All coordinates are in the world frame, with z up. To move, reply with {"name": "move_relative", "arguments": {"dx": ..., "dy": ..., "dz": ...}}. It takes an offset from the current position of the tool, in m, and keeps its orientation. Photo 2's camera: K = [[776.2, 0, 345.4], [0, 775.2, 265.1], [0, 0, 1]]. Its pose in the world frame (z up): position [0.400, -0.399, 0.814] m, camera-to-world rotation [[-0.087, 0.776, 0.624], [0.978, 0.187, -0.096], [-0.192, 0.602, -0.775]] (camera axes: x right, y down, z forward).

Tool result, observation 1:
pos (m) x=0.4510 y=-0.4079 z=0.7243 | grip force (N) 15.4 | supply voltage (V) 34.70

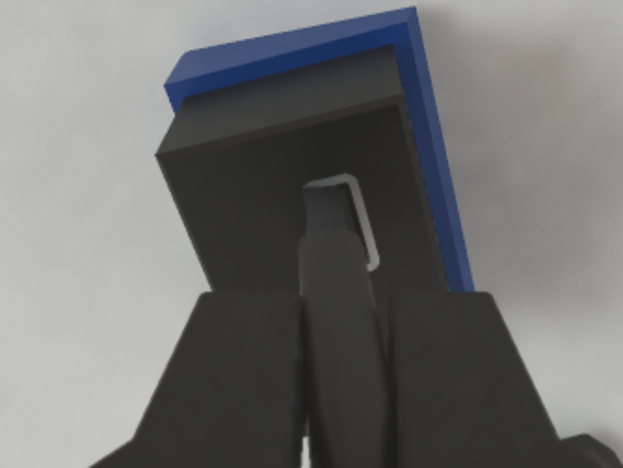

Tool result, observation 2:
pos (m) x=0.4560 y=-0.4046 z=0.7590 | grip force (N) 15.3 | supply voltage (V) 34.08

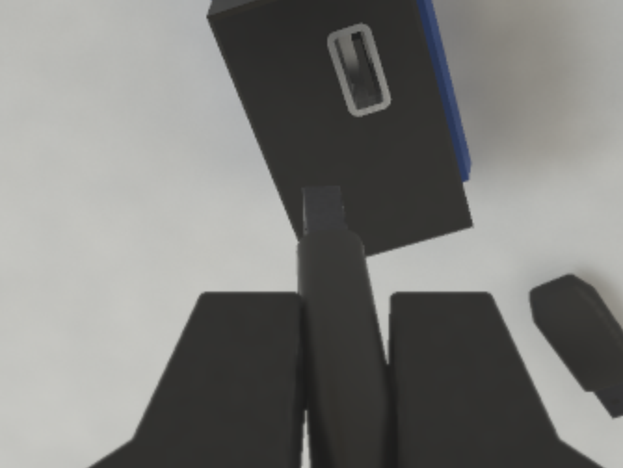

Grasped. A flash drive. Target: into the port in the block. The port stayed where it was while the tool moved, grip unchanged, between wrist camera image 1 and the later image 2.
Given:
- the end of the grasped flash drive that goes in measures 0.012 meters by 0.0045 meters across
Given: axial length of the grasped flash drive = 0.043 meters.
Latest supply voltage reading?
34.08 V

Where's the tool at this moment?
x=0.4560 y=-0.4046 z=0.7590

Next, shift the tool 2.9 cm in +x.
{"name": "move_relative", "arguments": {"dx": 0.0290, "dy": 0.0000, "dz": 0.0000}}
